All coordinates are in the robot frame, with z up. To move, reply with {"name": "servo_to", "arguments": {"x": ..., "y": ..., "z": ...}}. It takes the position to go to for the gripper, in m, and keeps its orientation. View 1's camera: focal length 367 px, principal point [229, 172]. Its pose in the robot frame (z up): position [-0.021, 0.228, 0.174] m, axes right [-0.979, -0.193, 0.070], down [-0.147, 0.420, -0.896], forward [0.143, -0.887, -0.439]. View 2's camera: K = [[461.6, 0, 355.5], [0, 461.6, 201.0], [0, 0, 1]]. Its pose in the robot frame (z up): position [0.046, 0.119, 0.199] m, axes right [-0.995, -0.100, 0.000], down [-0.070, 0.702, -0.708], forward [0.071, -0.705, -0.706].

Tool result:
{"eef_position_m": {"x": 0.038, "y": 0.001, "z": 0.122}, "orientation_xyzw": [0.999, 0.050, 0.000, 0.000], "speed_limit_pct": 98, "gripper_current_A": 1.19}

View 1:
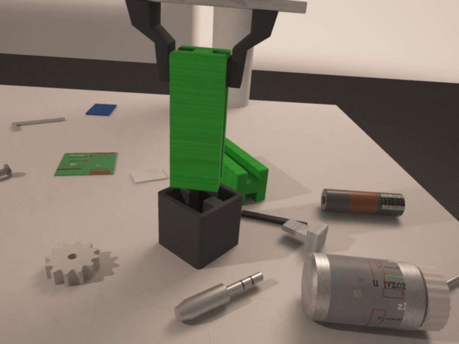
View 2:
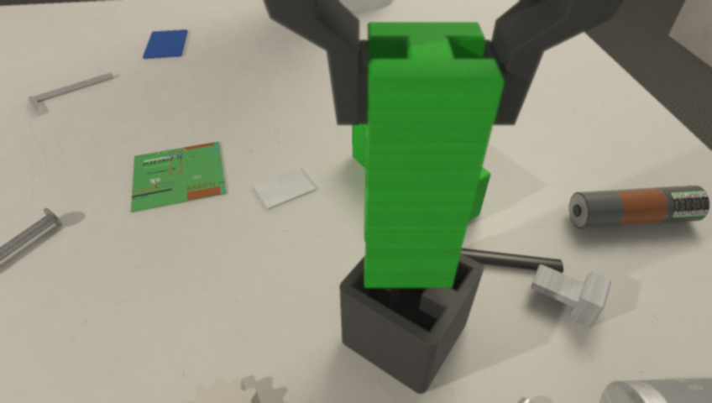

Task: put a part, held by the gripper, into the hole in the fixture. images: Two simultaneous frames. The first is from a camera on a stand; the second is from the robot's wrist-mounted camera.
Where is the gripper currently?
{"x": 0.038, "y": 0.001, "z": 0.122}
